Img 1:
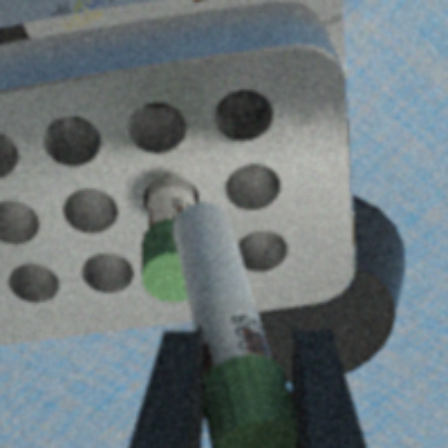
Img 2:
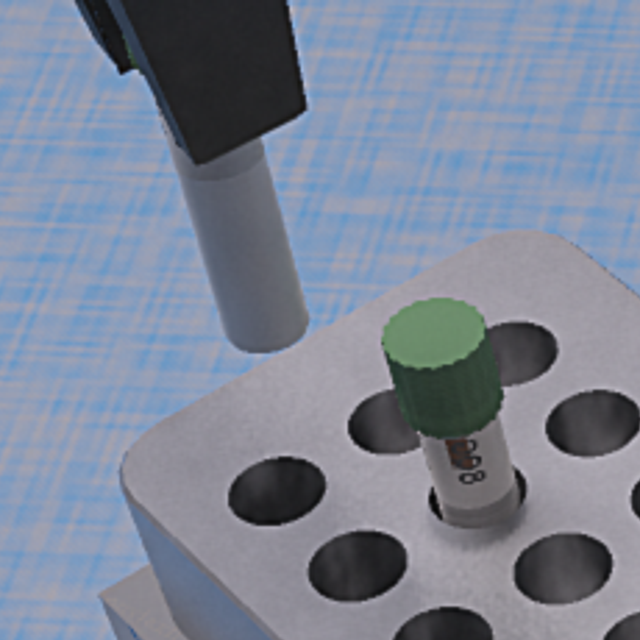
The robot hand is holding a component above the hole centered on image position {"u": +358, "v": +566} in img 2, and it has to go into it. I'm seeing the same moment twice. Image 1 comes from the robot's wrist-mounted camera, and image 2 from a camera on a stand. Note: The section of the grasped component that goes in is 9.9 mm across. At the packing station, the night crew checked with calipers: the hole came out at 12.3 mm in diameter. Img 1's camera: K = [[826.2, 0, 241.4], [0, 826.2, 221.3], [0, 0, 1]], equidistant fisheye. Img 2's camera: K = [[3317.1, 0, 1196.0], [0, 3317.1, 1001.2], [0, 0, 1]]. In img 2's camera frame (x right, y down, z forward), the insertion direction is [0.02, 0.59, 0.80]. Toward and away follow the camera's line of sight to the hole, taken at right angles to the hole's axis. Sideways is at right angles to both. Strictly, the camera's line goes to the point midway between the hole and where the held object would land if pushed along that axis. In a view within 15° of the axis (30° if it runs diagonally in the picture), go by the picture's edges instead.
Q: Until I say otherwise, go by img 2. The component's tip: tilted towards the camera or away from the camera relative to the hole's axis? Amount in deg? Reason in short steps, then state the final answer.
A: If it were straight, the component would be seen about 50° from end-on
It's seen about 57° from end-on
Its back end leans 57 - 50 = 7° away from the camera, so its tip points towards the camera
Final answer: Towards, 7°
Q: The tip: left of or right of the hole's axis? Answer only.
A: Left
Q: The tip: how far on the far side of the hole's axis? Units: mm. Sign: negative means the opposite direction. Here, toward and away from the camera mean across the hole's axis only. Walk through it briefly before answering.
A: Img 2: tip at (268, 331), hole at (358, 566)
Img 1: tip at (200, 222), hole at (157, 128)
Let g be the gap along the axis, d the offset away from img 2's camera, and s the offset to the right in img 2
s ≈ -1.4 mm
In img 2 it looks 28.3 mm out along the axis: 0.72 g + 0.69 d = 28.3
In img 1 it looks 7.5 mm across the axis (right is positive): 0.98 d - 0.2 s = 7.5
Solving: g = 32.2 mm, d = 7.4 mm
Final answer: 7.4
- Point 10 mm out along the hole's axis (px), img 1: (157, 154)
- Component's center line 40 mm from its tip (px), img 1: (247, 406)
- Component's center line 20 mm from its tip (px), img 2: (225, 180)
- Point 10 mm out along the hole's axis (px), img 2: (339, 507)
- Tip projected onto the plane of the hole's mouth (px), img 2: (333, 529)
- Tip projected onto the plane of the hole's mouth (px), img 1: (193, 129)
